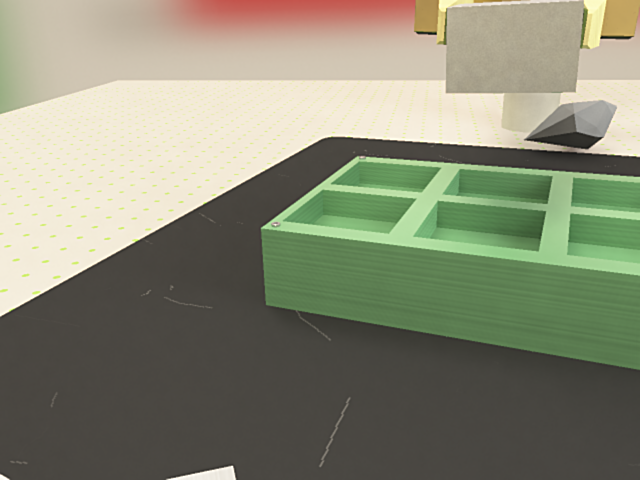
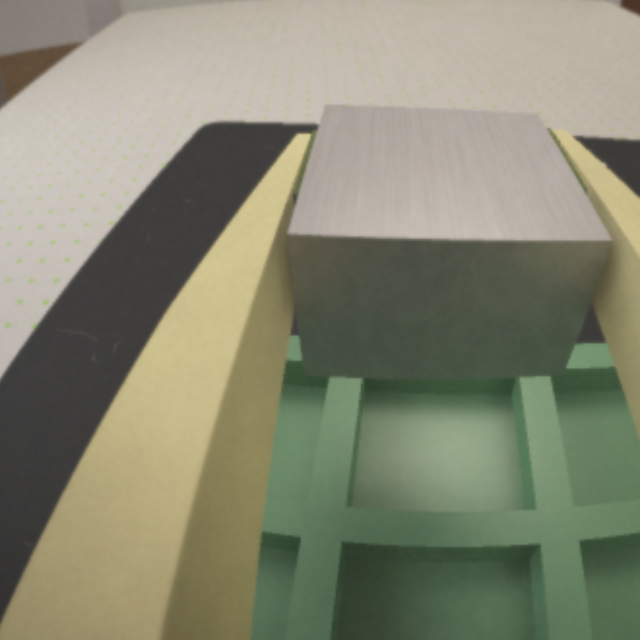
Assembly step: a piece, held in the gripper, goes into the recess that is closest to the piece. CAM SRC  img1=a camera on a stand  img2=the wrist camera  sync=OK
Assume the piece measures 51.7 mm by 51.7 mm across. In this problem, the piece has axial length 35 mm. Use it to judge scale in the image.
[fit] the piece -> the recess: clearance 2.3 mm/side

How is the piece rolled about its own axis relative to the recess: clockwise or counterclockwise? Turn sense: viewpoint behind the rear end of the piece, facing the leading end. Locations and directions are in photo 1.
Counterclockwise
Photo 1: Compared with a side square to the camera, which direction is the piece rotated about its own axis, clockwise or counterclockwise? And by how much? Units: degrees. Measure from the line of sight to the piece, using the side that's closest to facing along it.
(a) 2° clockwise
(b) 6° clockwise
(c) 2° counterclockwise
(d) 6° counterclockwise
a
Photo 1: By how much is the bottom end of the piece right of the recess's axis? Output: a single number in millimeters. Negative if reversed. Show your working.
Leading end at [511, 84], recess at [482, 223]
Gap along the axis ≈ 66.8 mm
Pushed straight in, it lands at [498, 223]
Its miss has a component of 16.1 px right
Scale that way ≈ 2.11 px/mm
Offset = 16.1 / 2.11 = 7.6 mm
Answer: 7.6
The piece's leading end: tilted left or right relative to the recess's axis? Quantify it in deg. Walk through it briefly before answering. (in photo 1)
Leading end at [511, 84]
30 mm back along its center line: [515, 13]
If it were straight, that would be at [517, 13]
The difference has a component of 2.4 px left
At about 2.41 px/mm, that's 2.4 / 2.41 = 1.0 mm
Its rear end leans asin(1.0 / 30) = 2° that way, so its leading end points right
Answer: 2° right
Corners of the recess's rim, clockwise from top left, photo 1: [437, 200], [546, 211], [538, 251], [412, 236]
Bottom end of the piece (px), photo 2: [429, 291]
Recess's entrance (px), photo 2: [442, 434]
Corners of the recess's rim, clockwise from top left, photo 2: [363, 365], [518, 369], [536, 509], [345, 506]
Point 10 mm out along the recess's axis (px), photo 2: [444, 418]
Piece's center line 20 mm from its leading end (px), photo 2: [436, 220]
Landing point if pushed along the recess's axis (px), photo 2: [418, 440]
